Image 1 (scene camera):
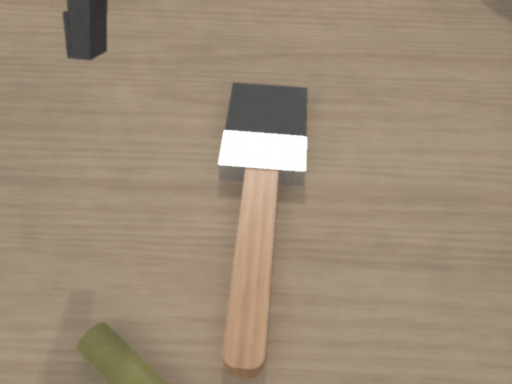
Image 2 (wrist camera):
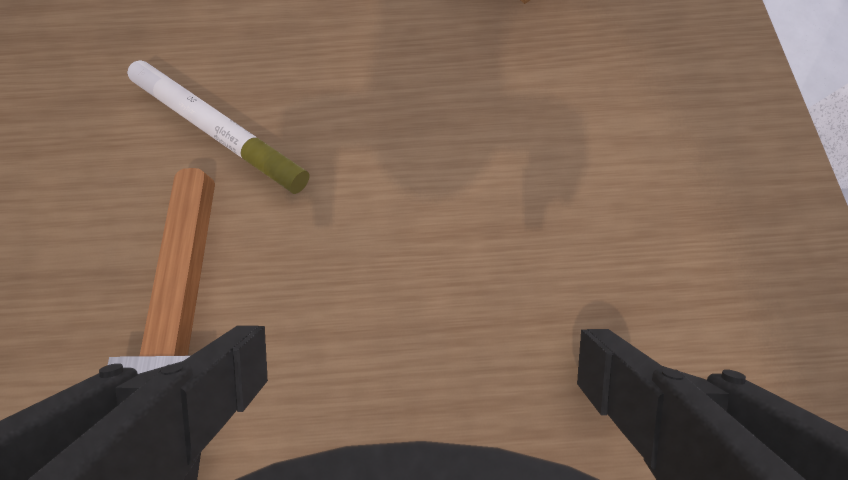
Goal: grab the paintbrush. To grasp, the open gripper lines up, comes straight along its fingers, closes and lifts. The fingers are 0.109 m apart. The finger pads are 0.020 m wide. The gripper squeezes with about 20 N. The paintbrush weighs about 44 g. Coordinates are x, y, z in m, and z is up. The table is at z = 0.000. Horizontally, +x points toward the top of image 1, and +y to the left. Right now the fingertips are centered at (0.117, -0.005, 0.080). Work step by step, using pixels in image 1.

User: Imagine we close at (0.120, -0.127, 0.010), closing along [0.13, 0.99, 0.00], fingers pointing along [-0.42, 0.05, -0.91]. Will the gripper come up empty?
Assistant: Open fingertips: (137, 140) and (328, 162)
Their height above the table: 0.010 m
Way in: clear.
The fingers overlap it by 0.008 m from their tips.
Width at the pads: 0.050 m
Once gripped, the pads press on it about 15° from head-on.
Weight: about 44 g
Center of mass: (261, 175)
The pads can hold that.
Answer: No
